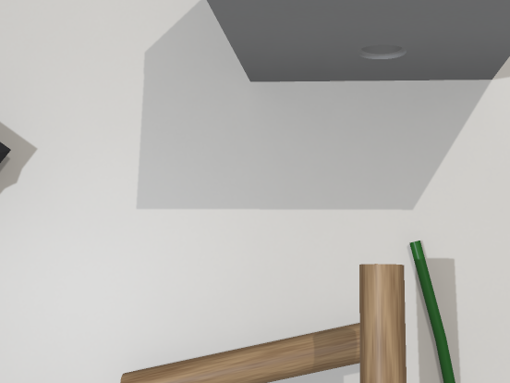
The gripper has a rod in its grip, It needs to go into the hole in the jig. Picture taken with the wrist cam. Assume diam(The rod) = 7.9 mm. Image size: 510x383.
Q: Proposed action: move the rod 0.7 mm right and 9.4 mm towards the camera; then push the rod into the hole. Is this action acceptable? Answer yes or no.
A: No. That move goes the wrong way. Swing the rod's back end 2° away from the camera, pivoting on its tip. Shift the rod 0.7 mm right and 9.4 mm away from the camera. Then guide it straight in.
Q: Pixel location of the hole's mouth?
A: [381, 52]
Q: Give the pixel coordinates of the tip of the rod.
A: [381, 265]
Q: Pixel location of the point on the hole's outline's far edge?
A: [381, 58]
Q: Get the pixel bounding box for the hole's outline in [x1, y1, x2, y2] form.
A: [361, 46, 402, 58]
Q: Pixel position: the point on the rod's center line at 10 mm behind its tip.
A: [382, 323]
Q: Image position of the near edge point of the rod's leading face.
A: [381, 263]
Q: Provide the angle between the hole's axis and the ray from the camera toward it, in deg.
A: 73
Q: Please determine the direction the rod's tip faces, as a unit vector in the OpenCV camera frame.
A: [0.02, -0.97, 0.26]
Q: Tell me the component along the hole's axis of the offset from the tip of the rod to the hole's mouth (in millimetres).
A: 42.4
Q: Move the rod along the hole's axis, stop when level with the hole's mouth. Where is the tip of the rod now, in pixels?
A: [377, 38]
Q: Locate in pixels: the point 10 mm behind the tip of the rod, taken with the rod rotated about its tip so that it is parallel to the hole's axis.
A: [382, 323]
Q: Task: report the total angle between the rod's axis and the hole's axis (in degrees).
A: 2
